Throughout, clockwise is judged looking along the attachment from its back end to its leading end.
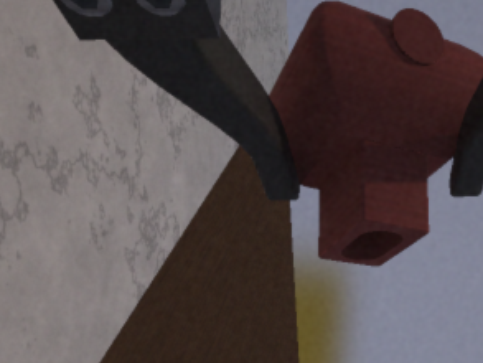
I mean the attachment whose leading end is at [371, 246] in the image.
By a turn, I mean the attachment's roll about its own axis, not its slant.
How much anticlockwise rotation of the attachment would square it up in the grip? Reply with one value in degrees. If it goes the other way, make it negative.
-26

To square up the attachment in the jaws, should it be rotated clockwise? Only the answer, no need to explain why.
Yes
